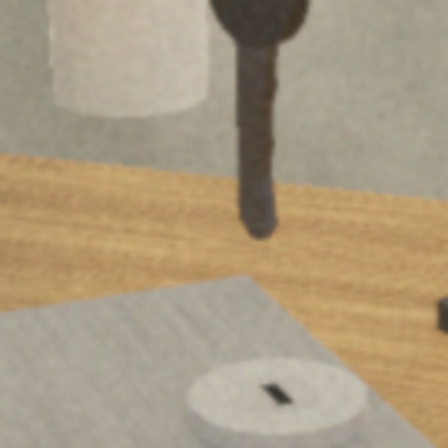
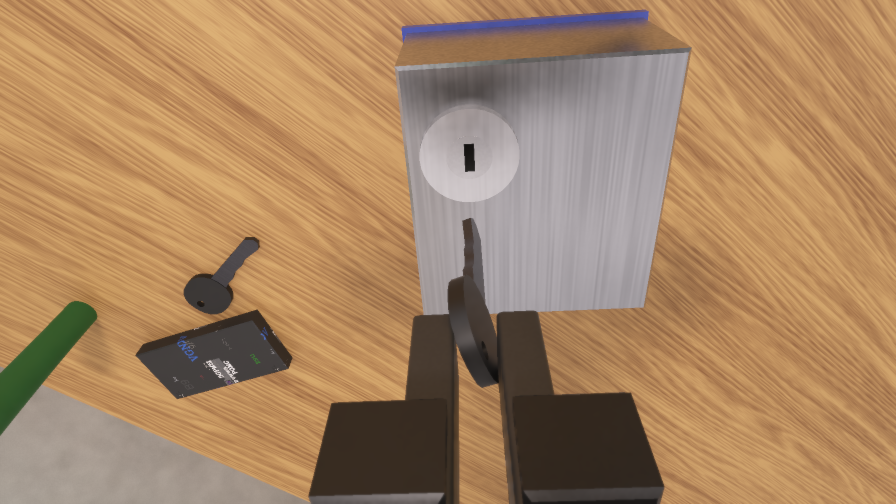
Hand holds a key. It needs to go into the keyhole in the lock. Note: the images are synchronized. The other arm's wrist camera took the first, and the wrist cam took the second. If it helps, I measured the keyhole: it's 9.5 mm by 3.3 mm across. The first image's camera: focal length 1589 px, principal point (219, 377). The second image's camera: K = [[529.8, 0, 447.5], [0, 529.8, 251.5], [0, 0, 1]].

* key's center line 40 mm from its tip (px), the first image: (256, 6)
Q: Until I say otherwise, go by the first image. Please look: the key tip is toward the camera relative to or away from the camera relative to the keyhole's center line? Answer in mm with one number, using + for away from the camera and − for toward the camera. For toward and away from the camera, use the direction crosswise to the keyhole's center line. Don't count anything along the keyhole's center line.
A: 8.5
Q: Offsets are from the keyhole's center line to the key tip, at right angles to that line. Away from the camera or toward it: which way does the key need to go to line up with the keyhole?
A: toward
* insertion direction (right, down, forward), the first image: [0.02, 0.91, 0.41]
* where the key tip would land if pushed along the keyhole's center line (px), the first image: (262, 374)
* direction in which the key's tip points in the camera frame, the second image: [0.01, -0.55, 0.83]
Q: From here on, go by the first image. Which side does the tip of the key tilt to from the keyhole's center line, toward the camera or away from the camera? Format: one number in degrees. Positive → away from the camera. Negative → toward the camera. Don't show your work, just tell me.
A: 0
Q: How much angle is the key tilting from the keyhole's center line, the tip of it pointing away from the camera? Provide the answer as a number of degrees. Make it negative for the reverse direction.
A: 0
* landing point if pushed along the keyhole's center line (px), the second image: (468, 183)
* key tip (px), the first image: (260, 237)
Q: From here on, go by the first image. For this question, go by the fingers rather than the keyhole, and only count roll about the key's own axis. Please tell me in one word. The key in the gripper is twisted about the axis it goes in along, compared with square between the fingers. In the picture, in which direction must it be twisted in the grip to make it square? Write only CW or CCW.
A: CW
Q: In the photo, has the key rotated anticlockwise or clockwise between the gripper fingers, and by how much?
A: It has rotated 19° anticlockwise between the fingers.
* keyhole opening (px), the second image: (469, 157)
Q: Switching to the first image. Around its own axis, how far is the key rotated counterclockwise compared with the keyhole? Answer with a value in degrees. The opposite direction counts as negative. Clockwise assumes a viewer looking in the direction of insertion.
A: 19
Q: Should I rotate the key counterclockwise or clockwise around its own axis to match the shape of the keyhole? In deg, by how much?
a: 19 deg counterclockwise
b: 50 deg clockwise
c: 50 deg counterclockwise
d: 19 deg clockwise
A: d
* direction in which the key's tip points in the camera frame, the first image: [0.02, 0.91, 0.41]
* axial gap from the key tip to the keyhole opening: 26.2 mm
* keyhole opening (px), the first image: (277, 394)
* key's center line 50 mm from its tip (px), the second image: (476, 345)
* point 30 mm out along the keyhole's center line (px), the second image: (471, 202)
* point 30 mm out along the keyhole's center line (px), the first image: (275, 232)
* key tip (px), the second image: (470, 223)
